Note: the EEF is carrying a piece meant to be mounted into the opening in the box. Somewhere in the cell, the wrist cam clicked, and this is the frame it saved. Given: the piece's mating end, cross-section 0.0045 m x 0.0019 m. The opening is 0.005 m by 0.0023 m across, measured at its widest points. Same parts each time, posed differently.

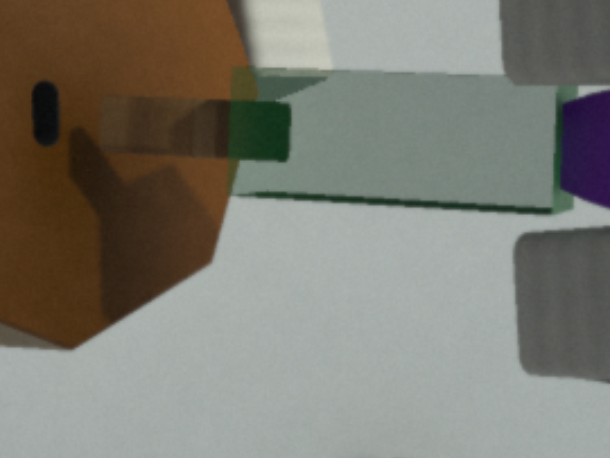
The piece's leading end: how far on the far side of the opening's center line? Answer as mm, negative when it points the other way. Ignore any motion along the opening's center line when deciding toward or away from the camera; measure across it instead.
3
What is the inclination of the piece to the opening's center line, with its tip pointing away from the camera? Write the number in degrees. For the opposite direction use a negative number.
-29.3
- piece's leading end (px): (104, 123)
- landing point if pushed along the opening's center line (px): (76, 126)

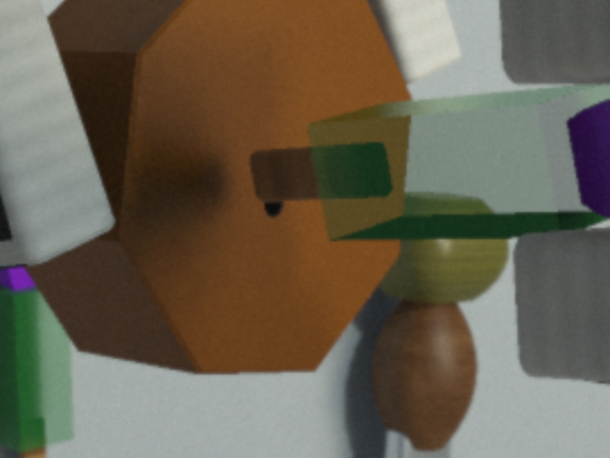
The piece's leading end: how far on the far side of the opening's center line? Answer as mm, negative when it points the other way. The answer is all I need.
-6
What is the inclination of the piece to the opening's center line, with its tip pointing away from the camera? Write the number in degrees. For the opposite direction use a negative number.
7.8
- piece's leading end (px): (259, 176)
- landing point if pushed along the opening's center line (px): (230, 173)

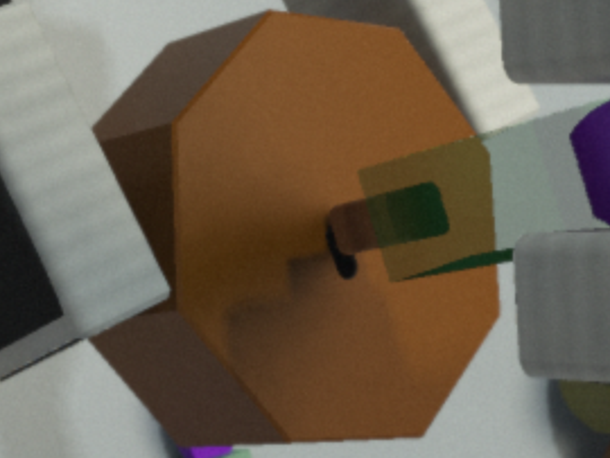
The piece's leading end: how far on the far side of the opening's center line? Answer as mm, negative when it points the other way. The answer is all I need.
0
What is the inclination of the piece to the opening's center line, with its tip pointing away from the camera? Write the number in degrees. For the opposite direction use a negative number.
10.4
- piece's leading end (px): (341, 230)
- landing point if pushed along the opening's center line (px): (334, 231)

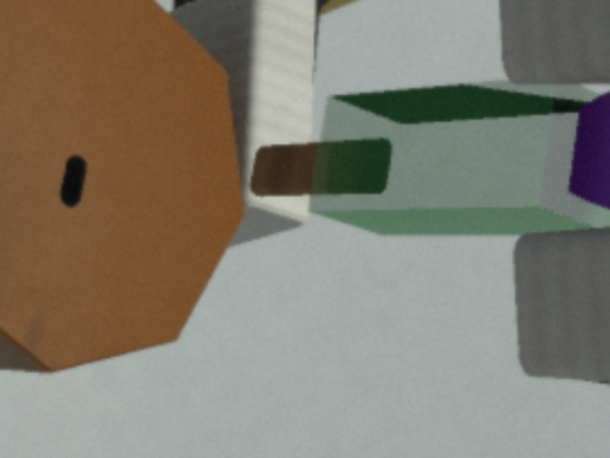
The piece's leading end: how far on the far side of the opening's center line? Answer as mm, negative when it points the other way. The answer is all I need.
0
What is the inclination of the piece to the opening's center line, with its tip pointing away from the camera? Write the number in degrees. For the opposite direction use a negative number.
0.1
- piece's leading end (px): (260, 171)
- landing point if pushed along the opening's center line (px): (73, 182)

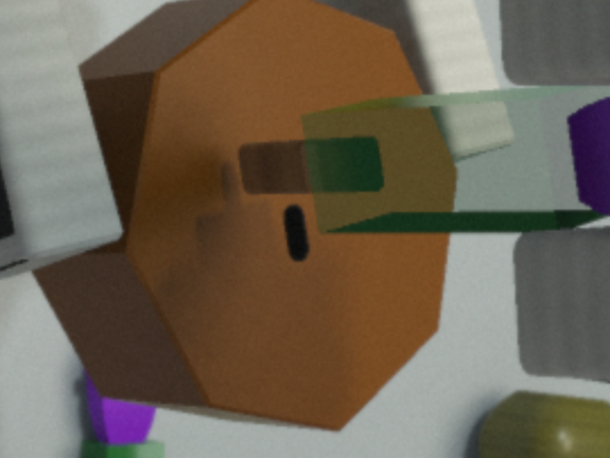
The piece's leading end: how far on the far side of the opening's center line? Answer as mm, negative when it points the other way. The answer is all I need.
-8
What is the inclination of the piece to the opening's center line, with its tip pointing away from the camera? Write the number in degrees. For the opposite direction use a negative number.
-1.6
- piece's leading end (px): (247, 168)
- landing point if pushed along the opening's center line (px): (229, 169)

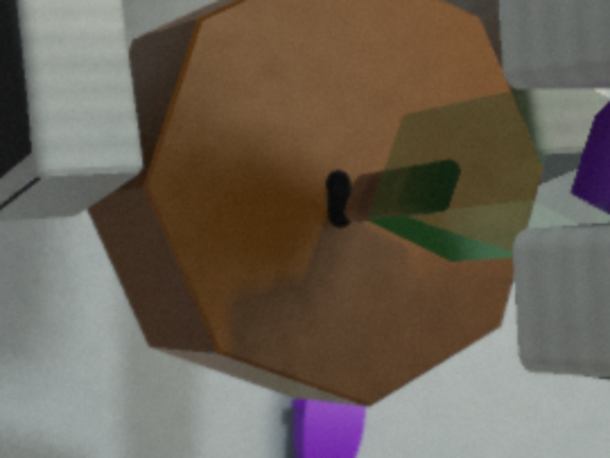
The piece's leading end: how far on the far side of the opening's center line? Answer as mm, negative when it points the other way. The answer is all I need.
1
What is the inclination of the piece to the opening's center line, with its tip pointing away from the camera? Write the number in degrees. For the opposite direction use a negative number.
0.1
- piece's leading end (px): (358, 198)
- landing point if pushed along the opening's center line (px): (349, 199)

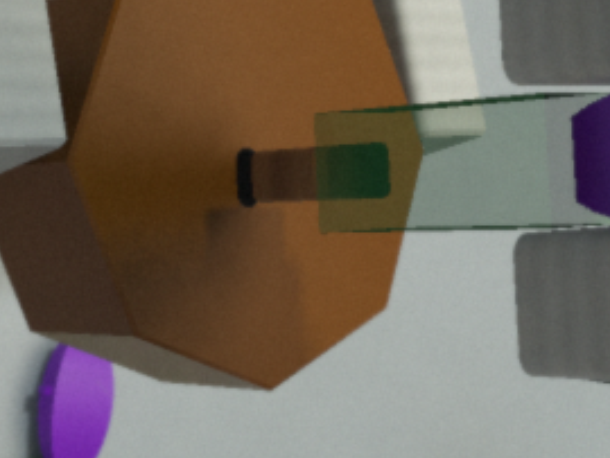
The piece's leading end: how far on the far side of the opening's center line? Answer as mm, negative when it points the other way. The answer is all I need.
0
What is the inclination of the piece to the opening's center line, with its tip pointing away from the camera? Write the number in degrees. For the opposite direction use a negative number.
0.0
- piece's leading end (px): (259, 176)
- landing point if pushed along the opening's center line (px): (247, 177)
